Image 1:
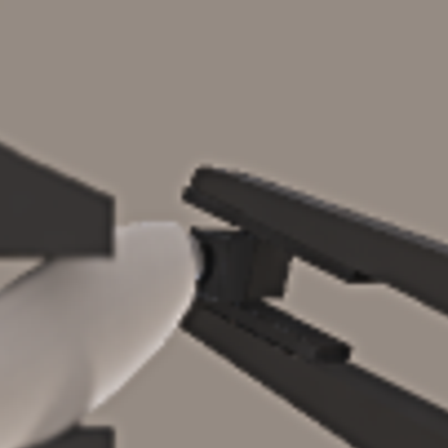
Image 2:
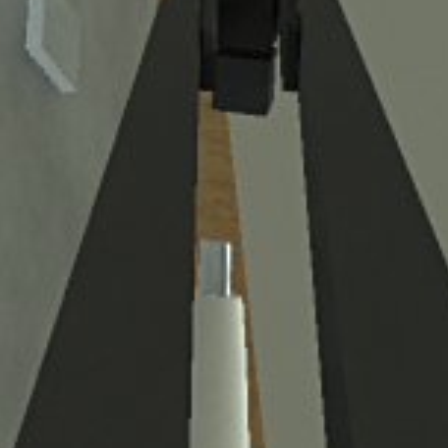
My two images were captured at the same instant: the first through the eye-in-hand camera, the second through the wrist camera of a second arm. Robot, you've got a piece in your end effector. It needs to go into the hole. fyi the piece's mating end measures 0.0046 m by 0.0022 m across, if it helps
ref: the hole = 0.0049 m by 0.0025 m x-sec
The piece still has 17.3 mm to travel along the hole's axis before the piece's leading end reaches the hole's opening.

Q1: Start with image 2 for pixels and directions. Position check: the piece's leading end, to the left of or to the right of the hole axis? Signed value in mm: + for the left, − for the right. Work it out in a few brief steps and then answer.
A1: Leading end at (215, 240), hole at (242, 107)
Gap along the axis ≈ 17.3 mm
Pushed straight in, it lands at (221, 120)
Its miss has a component of 20.7 px to the left
Scale that way ≈ 7.66 px/mm
Offset = 20.7 / 7.66 = 2.7 mm
So: 2.7
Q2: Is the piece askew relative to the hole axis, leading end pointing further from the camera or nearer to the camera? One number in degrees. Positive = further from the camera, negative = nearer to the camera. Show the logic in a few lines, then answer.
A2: Leading end at (215, 240)
20 mm back along its center line: (211, 389)
If it were straight, that would be at (209, 372)
The difference has a component of 20.3 px nearer to the camera
At about 4.34 px/mm, that's 20.3 / 4.34 = 4.7 mm
Its rear end leans asin(4.7 / 20) = 14° that way, so its leading end points further from the camera
So: 14
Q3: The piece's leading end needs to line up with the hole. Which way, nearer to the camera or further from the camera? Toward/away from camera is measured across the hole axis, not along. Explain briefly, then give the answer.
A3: Image 2: leading end at (215, 240), hole at (242, 107)
Image 1: leading end at (191, 257), hole at (203, 264)
Let g be the gap along the axis, d the offset away from image 2's camera, and s the offset to the right in image 2
s ≈ -2.7 mm
In image 2 it looks 17.7 mm out along the axis: 0.92 g - 0.4 d = 17.7
In image 1 it looks 1.2 mm out along the axis: 0.36 g + 0.86 d + 0.36 s = 1.2
Solving: g = 17.2 mm, d = -4.7 mm
So: further
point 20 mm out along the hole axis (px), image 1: (131, 264)
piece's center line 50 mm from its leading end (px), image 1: (81, 328)
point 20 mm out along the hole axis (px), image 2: (235, 243)
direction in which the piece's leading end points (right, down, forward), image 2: [0.03, -1.00, -0.05]
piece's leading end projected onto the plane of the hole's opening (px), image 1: (249, 258)
